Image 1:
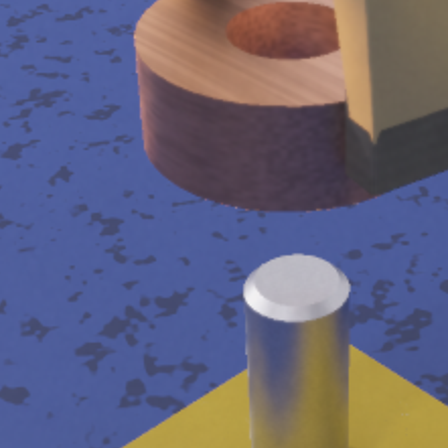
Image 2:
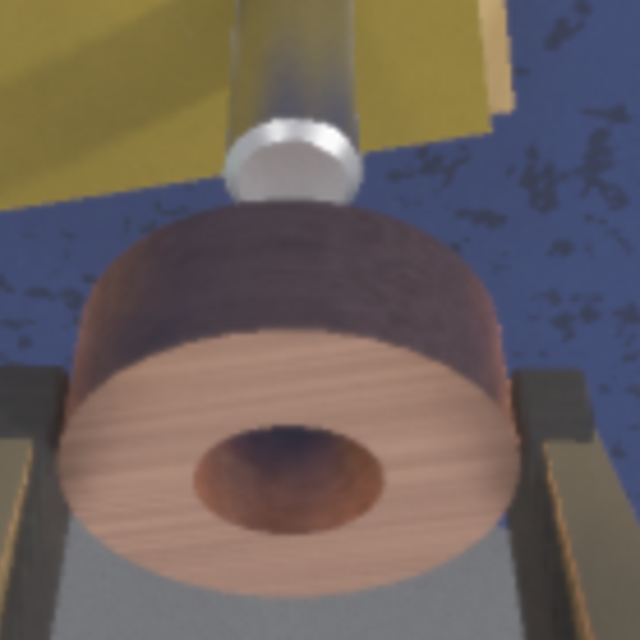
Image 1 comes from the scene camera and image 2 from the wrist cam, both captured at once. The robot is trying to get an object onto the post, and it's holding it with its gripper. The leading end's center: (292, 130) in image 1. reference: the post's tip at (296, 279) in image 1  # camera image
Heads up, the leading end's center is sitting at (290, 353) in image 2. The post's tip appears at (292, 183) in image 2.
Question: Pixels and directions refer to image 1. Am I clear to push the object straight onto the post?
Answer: Yes. It's lined up and straight, so guide it straight on.
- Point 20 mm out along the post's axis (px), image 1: (294, 193)
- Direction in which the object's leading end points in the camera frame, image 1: [-0.02, 0.85, 0.53]
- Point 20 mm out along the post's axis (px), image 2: (292, 279)
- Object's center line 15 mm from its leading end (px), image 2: (289, 448)
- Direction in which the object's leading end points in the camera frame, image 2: [-0.01, -0.74, 0.67]
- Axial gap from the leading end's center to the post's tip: 33.8 mm
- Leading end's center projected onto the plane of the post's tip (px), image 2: (291, 182)
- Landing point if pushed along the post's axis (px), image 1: (296, 280)
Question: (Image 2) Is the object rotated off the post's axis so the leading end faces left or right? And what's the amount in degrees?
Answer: 0°
